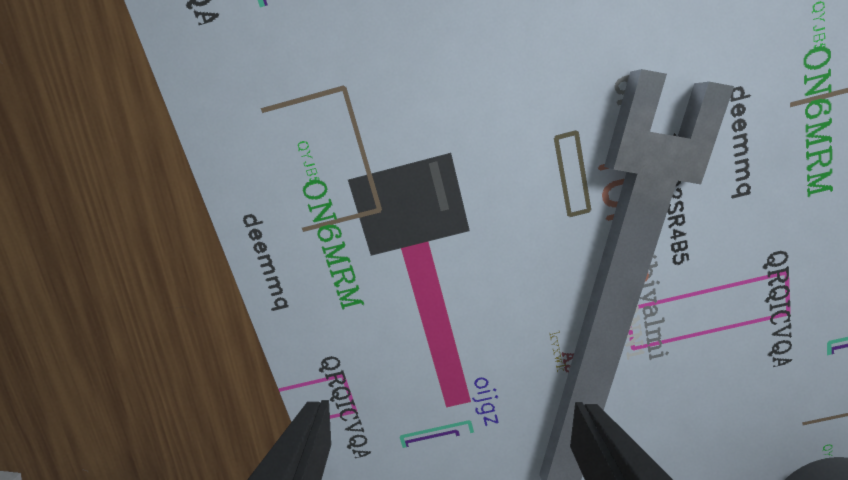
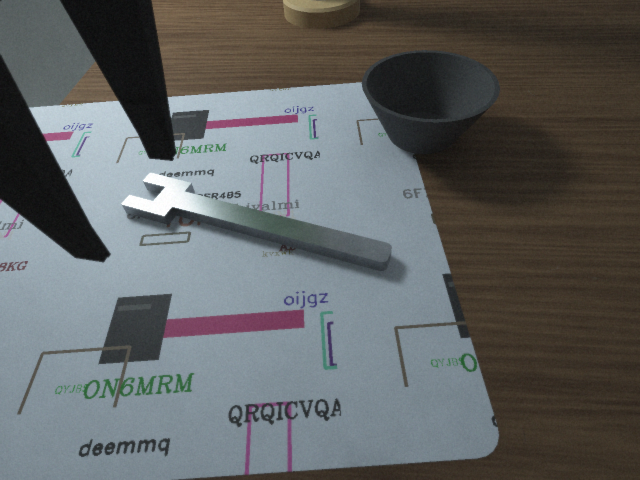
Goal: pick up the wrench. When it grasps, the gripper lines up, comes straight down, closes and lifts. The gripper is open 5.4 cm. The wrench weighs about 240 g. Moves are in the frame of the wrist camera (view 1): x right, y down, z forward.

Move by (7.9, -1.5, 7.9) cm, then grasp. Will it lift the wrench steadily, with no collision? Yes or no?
No
